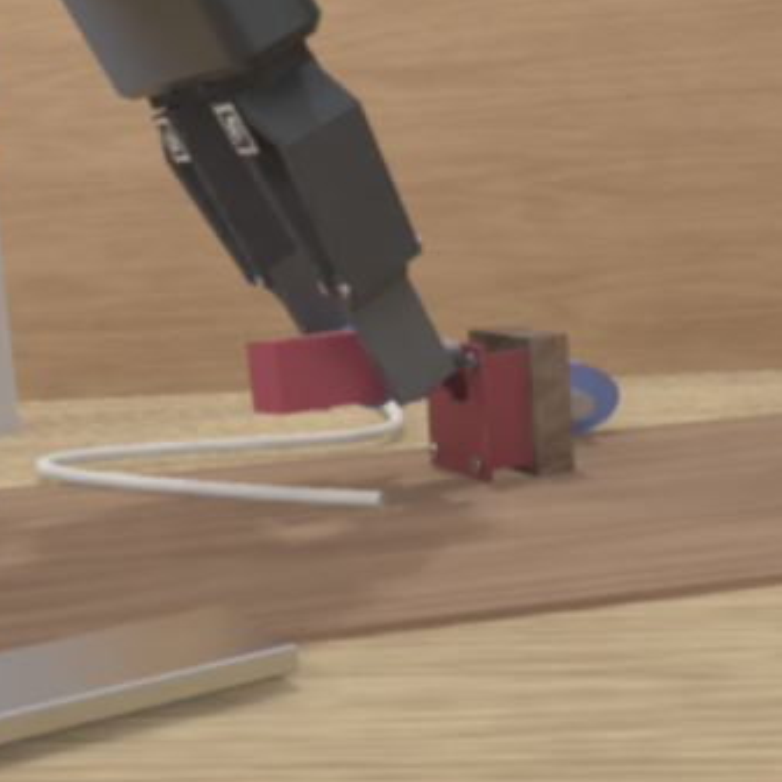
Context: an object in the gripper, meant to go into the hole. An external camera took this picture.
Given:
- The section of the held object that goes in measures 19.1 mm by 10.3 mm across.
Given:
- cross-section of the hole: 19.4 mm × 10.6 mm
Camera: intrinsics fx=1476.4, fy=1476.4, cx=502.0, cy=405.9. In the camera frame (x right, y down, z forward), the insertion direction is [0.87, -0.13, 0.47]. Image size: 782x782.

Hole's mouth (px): (454, 386)
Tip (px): (449, 353)
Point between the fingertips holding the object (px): (392, 379)
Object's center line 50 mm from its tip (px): (315, 371)
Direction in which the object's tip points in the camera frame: [0.84, -0.13, 0.53]
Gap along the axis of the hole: 1 mm
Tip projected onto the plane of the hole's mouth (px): (451, 353)

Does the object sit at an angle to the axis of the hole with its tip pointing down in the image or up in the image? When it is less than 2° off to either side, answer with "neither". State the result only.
neither

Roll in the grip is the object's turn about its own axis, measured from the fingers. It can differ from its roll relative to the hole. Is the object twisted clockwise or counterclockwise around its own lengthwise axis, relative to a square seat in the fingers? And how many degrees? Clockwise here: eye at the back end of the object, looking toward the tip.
Counterclockwise, 4.2°

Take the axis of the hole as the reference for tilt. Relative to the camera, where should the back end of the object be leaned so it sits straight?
Away from the camera

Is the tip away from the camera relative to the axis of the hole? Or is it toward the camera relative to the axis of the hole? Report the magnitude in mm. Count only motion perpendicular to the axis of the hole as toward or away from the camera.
Toward, 1 mm
